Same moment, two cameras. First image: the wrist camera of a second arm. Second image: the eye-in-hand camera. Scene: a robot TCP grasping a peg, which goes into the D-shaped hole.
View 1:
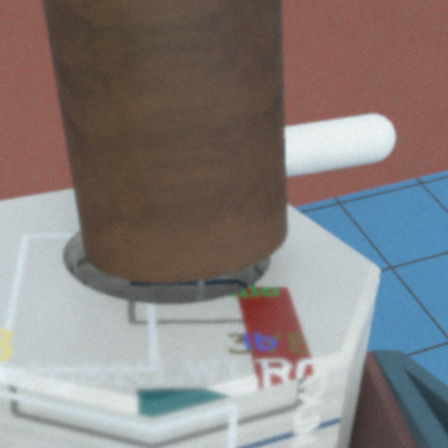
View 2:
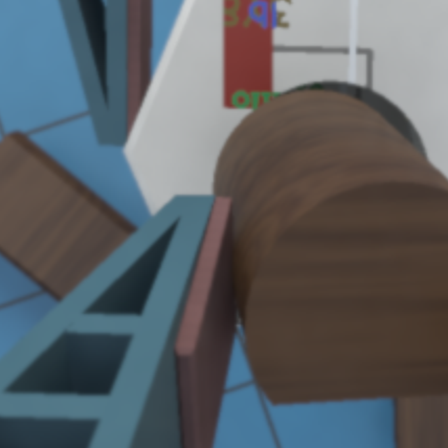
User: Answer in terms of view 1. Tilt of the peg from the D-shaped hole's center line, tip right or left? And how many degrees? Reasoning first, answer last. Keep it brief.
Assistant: Tip at [184, 236]
30 mm back along its center line: [162, 5]
If it were straight, that would be at [192, 5]
The difference has a component of 29.9 px left
At about 8.32 px/mm, that's 29.9 / 8.32 = 3.6 mm
Its tail end leans asin(3.6 / 30) = 7° that way, so its tip points right
Answer: 7 degrees right
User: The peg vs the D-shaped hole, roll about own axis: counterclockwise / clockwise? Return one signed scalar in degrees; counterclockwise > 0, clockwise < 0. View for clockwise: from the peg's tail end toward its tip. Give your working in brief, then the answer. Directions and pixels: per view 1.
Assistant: Across its tip, its midline runs from [84, 249] to [285, 223]
Matched to the D-shaped hole, that would run from [84, 248] to [285, 224]
So it's rolled about 1° counterclockwise
Answer: 1
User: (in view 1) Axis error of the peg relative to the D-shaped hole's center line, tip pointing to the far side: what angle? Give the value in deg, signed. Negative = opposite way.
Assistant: -2
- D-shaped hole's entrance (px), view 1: [166, 252]
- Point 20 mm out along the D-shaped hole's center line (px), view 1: [169, 109]
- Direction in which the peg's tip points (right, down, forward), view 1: [0.12, 0.83, 0.54]
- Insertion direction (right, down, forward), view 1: [0.00, 0.82, 0.58]
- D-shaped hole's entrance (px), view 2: [330, 181]
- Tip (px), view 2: [312, 189]
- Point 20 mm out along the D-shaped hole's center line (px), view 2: [335, 211]
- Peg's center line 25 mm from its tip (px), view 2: [340, 237]
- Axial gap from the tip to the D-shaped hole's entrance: 2.1 mm
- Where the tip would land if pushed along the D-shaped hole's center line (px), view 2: [312, 186]
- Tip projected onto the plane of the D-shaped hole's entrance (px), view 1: [184, 250]
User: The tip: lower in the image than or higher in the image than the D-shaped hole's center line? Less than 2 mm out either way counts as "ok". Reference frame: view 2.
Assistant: ok
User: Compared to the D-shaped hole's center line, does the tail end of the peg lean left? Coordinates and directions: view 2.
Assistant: No
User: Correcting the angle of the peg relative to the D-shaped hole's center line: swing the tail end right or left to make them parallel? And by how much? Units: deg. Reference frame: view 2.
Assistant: 7 degrees left
